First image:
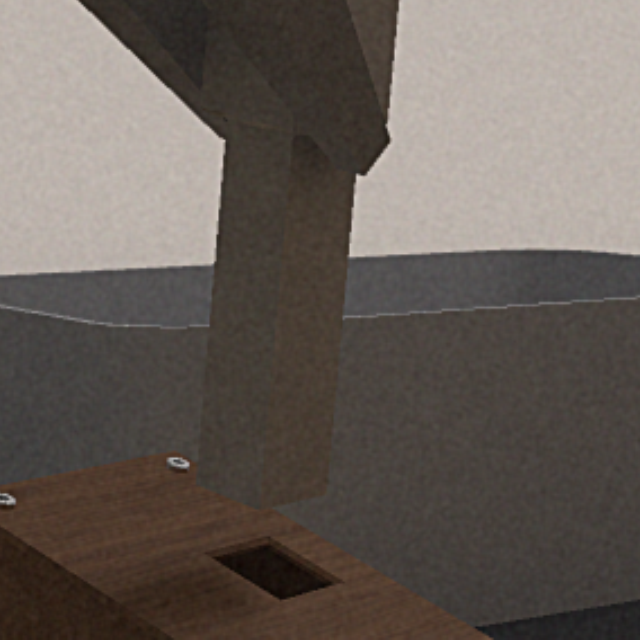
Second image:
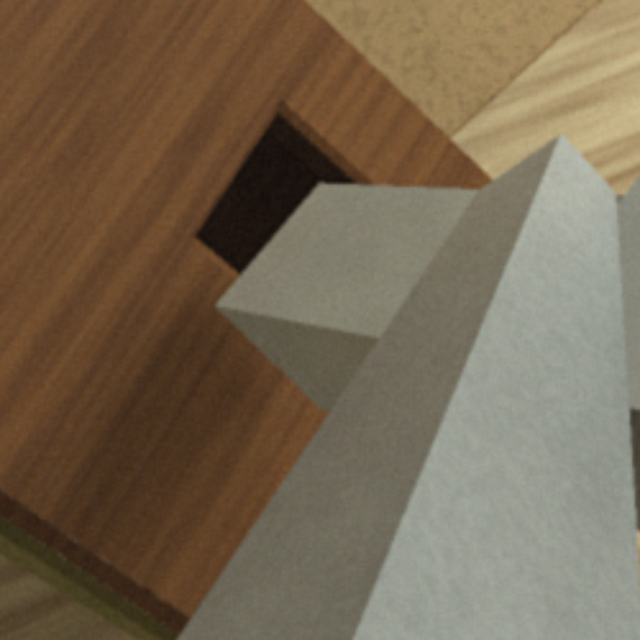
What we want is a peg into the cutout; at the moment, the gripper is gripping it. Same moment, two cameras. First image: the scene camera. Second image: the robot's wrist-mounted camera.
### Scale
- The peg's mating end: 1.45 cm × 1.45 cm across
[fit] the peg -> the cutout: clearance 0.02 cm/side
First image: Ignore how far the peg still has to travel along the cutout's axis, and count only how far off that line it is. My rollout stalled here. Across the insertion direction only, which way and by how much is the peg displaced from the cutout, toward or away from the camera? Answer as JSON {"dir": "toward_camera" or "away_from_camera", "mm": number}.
{"dir": "toward_camera", "mm": 6}

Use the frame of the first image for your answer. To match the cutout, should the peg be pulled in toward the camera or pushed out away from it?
Pushed out

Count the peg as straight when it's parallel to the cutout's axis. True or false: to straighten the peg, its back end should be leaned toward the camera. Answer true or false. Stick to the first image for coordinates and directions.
true

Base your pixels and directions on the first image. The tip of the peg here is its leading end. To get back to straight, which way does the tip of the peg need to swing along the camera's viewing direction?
Away from the camera

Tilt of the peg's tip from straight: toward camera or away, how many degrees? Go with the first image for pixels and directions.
Toward, 3°

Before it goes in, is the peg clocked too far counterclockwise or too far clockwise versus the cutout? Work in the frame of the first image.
clockwise

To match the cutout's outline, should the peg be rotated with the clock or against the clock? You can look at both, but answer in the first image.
against

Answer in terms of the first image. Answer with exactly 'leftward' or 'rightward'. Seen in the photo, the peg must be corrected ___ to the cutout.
rightward

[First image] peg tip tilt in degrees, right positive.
11
